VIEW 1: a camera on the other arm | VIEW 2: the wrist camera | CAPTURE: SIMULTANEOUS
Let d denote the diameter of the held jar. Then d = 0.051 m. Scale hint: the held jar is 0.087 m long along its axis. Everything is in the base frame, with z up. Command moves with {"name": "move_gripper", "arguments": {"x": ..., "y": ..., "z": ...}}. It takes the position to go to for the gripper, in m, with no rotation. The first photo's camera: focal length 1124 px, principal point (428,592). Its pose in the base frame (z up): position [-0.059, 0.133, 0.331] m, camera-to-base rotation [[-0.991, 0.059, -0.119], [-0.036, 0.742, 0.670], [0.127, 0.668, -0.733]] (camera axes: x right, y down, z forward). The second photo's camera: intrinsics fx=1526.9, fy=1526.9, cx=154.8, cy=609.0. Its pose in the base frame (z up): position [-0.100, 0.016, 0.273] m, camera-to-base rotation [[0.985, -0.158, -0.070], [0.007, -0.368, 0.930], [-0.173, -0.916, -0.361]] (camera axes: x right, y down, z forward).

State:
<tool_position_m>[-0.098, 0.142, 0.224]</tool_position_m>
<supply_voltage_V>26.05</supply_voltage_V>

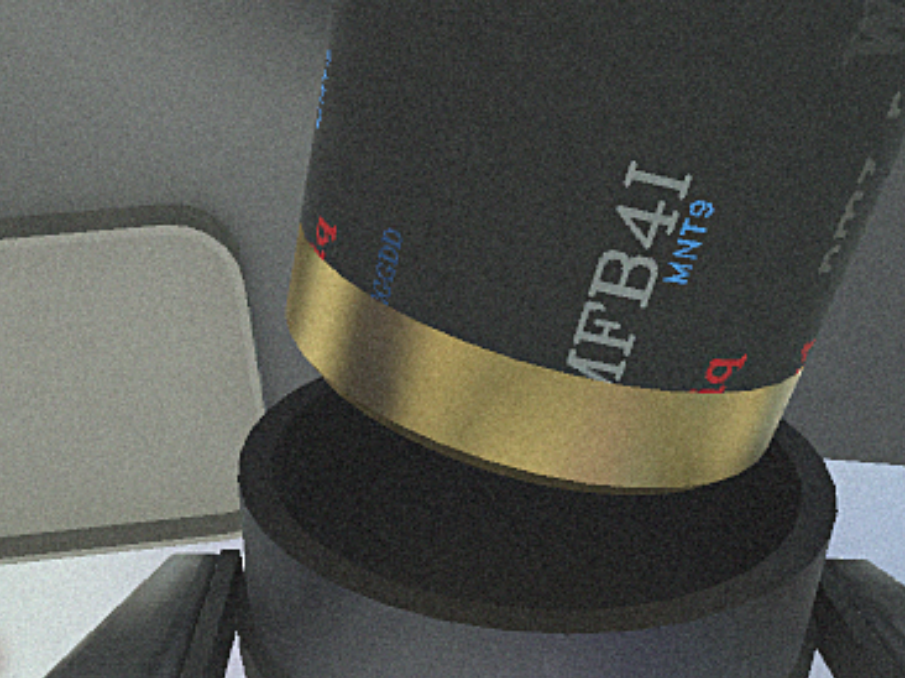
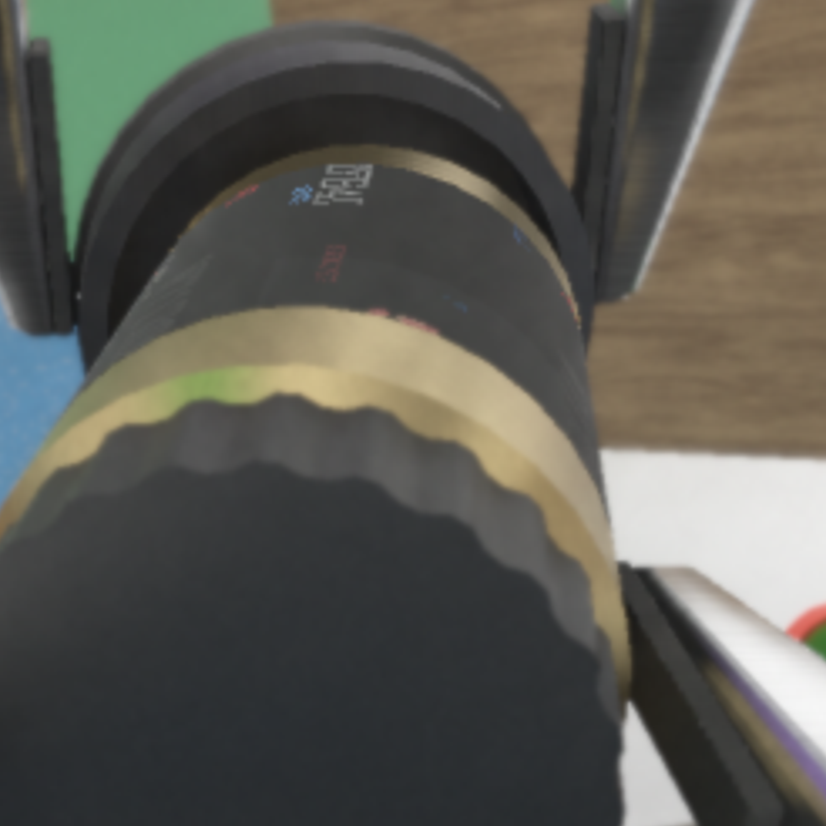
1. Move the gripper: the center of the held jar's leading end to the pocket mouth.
{"name": "move_gripper", "arguments": {"x": -0.099, "y": 0.151, "z": 0.226}}
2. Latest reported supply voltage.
26.05 V
